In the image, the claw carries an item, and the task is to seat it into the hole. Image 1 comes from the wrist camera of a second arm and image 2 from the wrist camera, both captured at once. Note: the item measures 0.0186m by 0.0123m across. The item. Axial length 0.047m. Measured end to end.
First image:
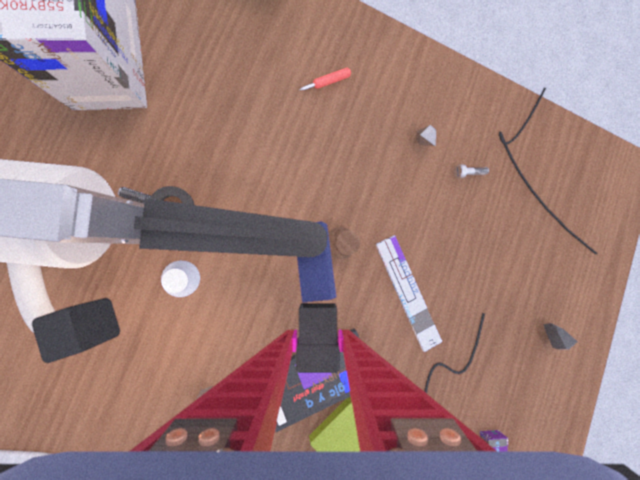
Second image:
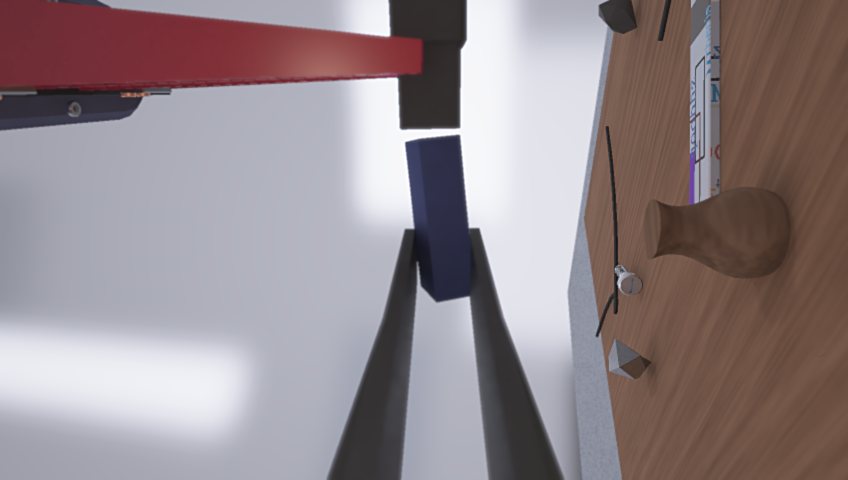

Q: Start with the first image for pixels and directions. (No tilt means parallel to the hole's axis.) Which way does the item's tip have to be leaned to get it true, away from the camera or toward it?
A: Away
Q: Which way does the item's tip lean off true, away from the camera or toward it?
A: Toward
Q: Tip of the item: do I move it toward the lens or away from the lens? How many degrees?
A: Away from the lens, 5°
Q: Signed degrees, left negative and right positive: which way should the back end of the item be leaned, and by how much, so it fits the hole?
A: +7°
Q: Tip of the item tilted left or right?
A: Right
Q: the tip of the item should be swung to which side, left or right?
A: left
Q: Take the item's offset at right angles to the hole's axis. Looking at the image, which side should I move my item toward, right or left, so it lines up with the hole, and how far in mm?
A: Left, 1 mm
